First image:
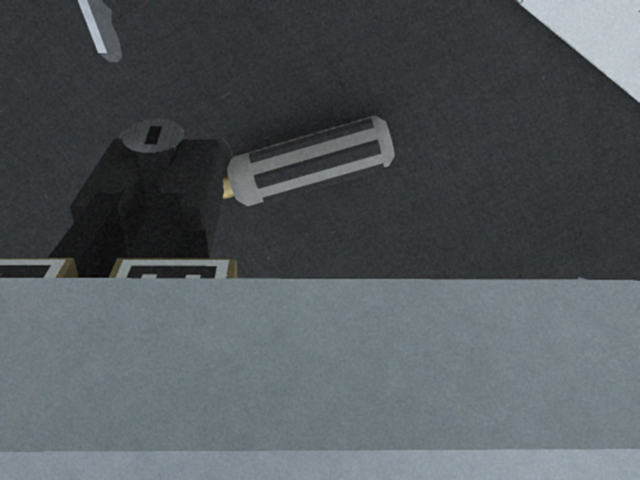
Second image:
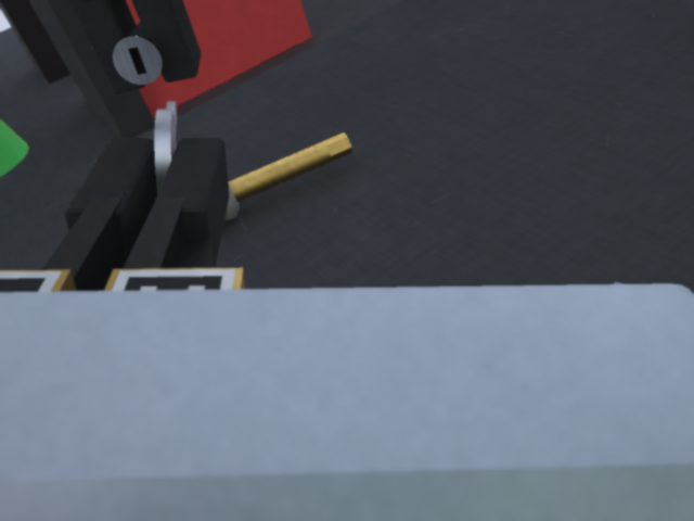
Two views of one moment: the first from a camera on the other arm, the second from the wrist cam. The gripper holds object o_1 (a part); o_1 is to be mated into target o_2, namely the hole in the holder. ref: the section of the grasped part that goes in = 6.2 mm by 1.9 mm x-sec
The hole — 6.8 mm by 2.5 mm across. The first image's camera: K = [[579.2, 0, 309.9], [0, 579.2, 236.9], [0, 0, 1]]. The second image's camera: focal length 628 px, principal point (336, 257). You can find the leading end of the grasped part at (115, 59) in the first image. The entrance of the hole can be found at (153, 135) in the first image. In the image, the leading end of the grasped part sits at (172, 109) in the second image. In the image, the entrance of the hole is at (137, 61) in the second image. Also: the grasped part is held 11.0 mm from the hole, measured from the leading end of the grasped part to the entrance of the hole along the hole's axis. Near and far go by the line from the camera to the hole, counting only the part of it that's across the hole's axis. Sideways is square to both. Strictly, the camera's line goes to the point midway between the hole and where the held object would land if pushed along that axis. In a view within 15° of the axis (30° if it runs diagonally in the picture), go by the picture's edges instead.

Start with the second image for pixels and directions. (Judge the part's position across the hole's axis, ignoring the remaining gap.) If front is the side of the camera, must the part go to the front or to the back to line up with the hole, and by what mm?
To the front, 1.6 mm.
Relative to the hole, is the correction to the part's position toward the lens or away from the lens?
Toward the lens
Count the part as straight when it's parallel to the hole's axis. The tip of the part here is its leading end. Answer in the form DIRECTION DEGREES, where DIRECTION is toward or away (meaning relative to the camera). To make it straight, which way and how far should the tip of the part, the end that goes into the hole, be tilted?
toward 6
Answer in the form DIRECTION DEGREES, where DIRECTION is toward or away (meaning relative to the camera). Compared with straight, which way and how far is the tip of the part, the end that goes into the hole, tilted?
away 6
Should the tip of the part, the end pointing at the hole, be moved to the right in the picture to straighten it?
Yes
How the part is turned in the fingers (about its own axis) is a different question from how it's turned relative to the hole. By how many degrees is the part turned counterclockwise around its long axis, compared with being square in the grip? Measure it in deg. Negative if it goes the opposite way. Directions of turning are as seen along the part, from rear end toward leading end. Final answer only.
-4
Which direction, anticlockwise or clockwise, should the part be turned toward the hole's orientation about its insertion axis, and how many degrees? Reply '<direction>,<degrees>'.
anticlockwise,16
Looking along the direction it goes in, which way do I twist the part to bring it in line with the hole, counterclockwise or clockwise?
Twist it 16° counterclockwise.
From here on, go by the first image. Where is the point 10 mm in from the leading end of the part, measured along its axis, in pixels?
(97, 10)
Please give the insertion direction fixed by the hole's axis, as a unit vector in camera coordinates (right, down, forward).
[-0.02, 0.73, 0.68]
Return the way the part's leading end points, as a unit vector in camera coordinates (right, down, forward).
[0.12, 0.73, 0.68]
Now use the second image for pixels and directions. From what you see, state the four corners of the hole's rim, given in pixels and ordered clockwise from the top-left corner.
(127, 48), (137, 46), (147, 73), (137, 74)
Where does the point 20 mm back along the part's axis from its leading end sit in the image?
(169, 141)
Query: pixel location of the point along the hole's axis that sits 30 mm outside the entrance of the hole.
(107, 104)
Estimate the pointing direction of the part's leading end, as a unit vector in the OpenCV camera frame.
[-0.18, -0.54, 0.82]
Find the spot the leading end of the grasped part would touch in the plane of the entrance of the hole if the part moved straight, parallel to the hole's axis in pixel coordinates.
(179, 94)
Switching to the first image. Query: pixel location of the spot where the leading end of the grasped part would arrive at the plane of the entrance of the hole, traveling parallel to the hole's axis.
(126, 108)
